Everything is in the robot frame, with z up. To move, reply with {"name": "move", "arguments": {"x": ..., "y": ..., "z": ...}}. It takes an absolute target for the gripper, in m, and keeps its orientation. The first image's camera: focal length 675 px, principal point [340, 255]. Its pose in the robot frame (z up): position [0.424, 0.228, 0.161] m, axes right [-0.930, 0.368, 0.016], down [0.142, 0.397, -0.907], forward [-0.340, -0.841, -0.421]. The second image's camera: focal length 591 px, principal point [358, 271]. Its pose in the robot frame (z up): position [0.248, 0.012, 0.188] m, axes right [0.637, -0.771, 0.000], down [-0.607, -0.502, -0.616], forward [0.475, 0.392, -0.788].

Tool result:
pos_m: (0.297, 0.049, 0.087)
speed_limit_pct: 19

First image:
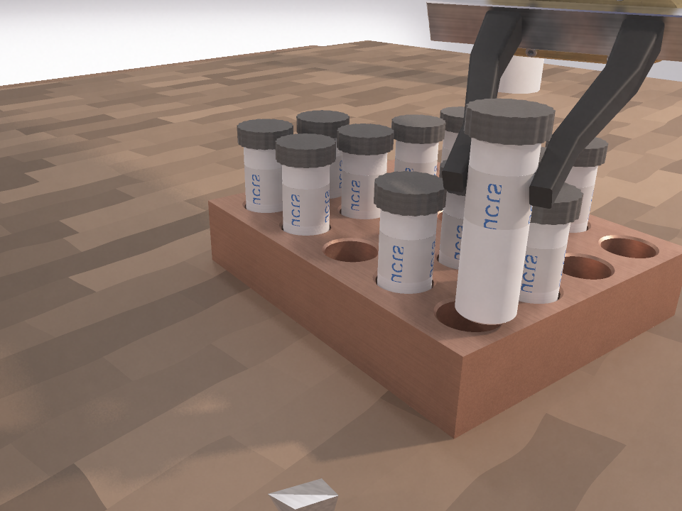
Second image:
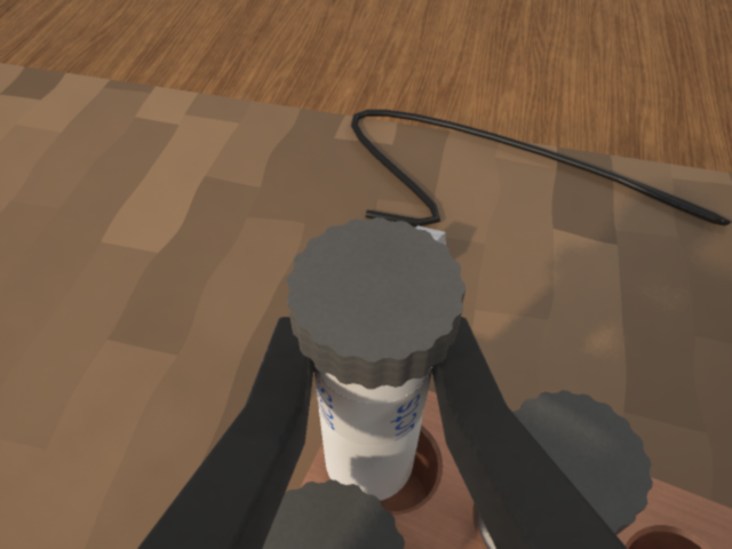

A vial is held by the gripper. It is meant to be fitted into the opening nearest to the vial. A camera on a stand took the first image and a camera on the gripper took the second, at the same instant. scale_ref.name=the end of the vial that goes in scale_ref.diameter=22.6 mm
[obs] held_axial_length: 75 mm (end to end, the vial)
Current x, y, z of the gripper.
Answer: (0.297, 0.049, 0.087)
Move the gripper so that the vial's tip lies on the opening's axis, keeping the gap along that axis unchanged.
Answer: {"name": "move", "arguments": {"x": 0.301, "y": 0.044, "z": 0.087}}
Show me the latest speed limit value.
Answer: 19%
